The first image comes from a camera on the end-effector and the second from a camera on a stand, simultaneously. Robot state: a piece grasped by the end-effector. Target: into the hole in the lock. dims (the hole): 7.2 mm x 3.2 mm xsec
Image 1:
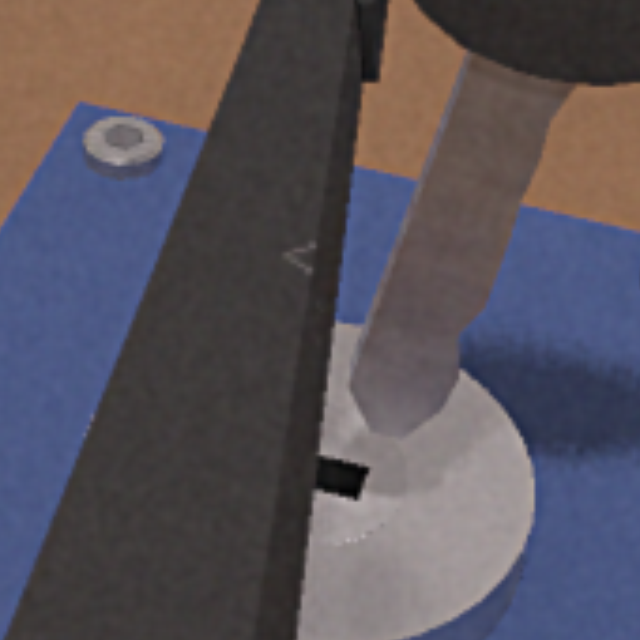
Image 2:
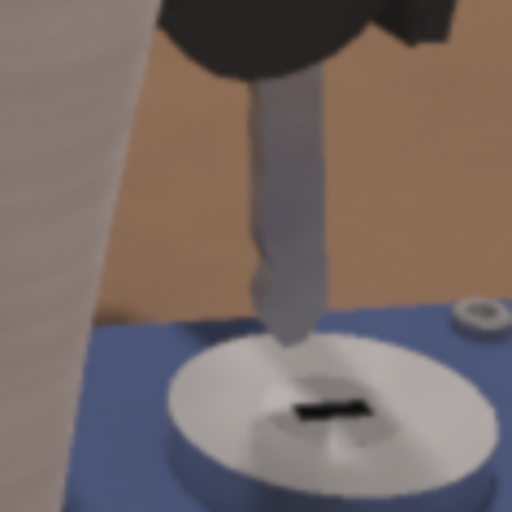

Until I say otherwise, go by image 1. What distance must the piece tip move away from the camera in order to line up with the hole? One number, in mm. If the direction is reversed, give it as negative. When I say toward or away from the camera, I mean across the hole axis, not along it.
2
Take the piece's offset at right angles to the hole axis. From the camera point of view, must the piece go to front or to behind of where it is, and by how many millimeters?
To behind, 2 mm
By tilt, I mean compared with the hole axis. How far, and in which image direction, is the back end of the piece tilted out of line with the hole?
10° to the right
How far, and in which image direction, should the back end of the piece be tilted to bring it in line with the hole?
10° to the left
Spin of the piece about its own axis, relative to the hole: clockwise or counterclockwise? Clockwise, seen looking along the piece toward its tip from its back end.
counterclockwise
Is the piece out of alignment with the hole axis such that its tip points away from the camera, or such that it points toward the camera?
toward
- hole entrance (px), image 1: [310, 471]
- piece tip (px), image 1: [387, 421]
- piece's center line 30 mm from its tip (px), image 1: [539, 30]
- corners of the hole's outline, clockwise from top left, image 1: [264, 442], [370, 467], [358, 501], [250, 475]
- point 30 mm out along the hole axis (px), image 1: [364, 99]
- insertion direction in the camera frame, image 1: [-0.17, 0.84, 0.51]
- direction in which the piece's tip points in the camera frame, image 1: [-0.33, 0.84, 0.44]
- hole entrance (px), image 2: [332, 411]
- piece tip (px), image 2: [287, 337]
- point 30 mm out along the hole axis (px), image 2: [367, 104]
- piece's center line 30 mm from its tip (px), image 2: [279, 45]
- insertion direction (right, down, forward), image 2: [-0.08, 0.94, 0.32]
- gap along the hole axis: 7 mm
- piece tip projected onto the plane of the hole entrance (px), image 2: [280, 407]
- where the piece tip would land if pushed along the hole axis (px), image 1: [374, 501]
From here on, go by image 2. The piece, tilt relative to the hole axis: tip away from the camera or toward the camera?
away
